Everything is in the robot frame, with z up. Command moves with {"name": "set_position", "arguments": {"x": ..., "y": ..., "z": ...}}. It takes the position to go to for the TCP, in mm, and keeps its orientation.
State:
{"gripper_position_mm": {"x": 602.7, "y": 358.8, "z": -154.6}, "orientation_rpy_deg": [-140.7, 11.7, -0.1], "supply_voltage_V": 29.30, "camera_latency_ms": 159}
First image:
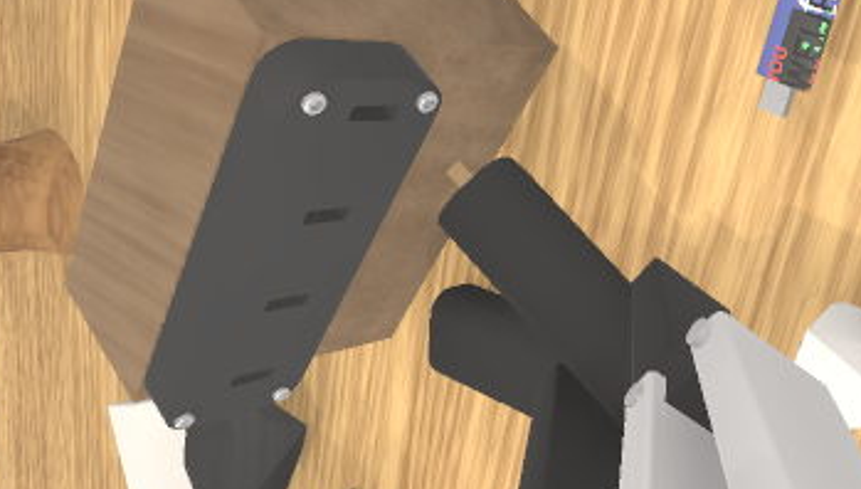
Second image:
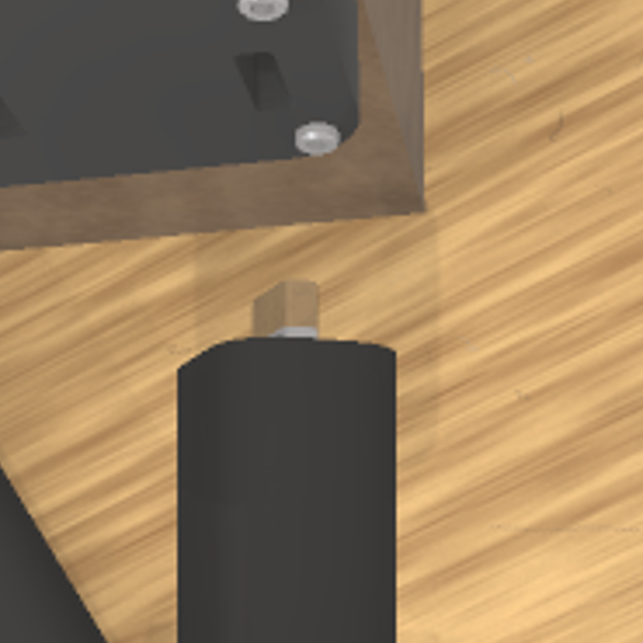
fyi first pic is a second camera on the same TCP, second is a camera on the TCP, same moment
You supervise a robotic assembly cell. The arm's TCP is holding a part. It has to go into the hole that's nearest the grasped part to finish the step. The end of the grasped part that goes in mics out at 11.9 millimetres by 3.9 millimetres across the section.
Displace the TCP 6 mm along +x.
{"name": "set_position", "arguments": {"x": 608.7, "y": 358.8, "z": -154.6}}
